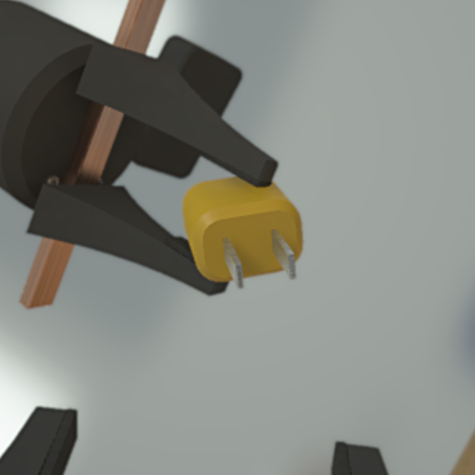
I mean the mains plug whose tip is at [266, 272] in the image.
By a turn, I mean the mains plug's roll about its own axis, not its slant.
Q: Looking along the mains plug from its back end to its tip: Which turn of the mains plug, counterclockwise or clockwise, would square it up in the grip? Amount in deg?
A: 28.3° counterclockwise
